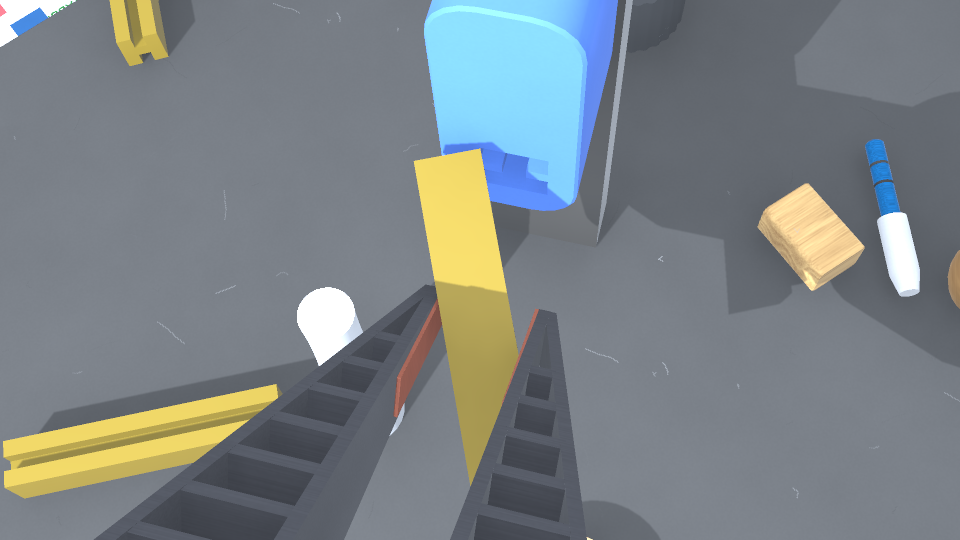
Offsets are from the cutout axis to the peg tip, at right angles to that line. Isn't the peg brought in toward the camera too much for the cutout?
Yes

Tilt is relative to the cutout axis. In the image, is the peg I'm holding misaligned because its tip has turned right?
No

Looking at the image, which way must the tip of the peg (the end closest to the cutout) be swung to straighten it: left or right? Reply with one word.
right

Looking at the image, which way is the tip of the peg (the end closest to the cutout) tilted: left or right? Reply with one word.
left

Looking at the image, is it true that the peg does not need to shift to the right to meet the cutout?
No

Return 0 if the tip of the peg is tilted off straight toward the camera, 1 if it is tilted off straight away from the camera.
0

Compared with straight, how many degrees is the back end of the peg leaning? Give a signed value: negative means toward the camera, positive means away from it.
+12°
